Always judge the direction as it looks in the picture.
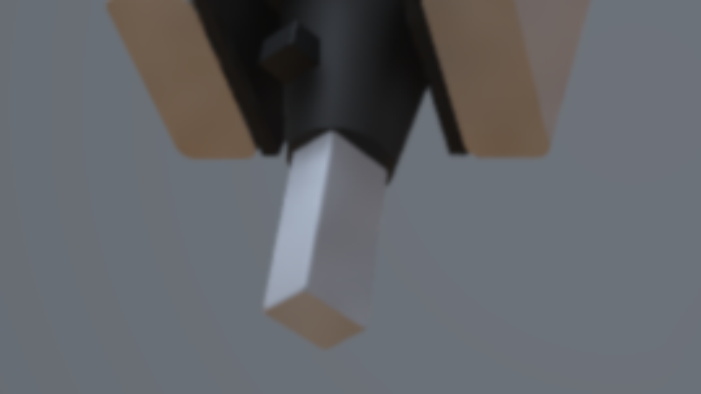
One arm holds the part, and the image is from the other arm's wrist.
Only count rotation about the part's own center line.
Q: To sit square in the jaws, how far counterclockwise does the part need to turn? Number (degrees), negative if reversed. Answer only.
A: -30
